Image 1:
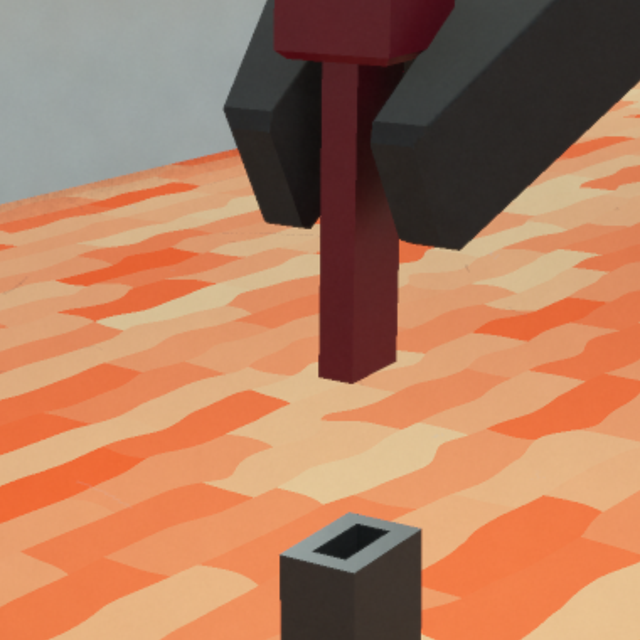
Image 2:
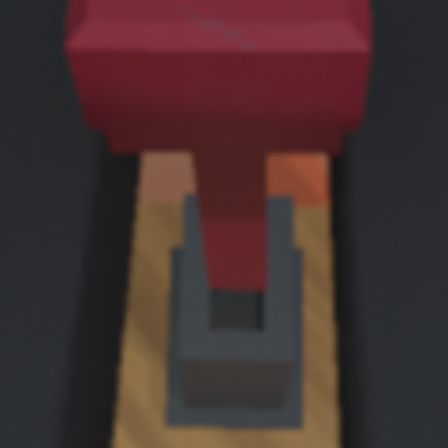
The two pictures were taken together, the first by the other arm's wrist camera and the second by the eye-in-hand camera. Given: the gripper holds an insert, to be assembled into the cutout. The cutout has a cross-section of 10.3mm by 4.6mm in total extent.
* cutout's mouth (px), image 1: (351, 541)
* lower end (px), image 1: (357, 369)
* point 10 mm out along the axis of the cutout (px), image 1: (350, 461)
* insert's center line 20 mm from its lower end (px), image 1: (361, 199)
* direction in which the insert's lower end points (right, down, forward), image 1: [0.03, 0.96, 0.29]
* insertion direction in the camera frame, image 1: [0.05, 0.96, 0.27]
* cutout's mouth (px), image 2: (237, 275)
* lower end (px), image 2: (238, 226)
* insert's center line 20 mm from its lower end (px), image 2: (233, 139)
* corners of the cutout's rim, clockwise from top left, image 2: (212, 221), (263, 222), (263, 330), (210, 329)
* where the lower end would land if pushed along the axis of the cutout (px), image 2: (236, 292)
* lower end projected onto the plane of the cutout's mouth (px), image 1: (358, 536)
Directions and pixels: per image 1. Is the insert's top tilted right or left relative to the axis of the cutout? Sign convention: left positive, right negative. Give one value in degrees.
-1
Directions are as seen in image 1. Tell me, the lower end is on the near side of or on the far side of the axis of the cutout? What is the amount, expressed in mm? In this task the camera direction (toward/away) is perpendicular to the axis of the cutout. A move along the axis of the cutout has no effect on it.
1.4 mm to the far side
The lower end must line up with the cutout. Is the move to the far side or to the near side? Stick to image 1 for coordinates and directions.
near side
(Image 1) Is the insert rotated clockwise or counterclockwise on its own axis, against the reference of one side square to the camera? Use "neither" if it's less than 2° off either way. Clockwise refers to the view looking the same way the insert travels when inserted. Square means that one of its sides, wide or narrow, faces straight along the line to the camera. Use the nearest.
clockwise
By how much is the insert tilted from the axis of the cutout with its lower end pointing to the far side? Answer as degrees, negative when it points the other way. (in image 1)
1
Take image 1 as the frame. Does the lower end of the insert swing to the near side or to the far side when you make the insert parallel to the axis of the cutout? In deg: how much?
1° to the near side
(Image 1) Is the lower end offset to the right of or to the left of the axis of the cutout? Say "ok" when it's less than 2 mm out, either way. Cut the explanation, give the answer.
ok
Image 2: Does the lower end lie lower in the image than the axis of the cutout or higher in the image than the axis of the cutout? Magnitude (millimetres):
1.6 mm lower
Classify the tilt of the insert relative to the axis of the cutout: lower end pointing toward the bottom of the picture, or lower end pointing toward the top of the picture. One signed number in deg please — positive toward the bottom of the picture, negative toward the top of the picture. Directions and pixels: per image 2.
0
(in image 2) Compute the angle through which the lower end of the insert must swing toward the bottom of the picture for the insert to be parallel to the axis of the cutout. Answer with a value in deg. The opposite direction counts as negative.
0
